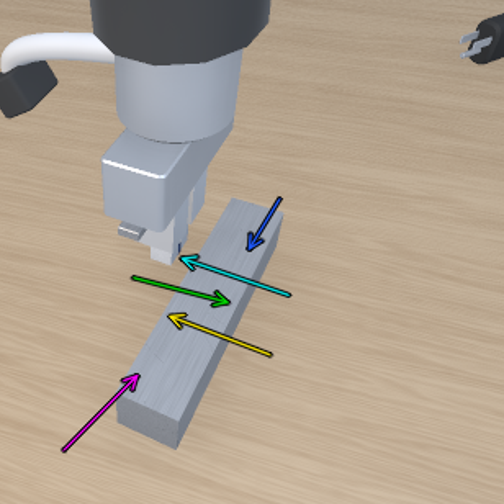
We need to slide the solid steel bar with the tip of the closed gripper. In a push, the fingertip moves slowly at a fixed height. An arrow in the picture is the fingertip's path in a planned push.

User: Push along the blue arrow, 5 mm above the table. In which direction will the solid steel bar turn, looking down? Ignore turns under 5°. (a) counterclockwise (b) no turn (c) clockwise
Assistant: b
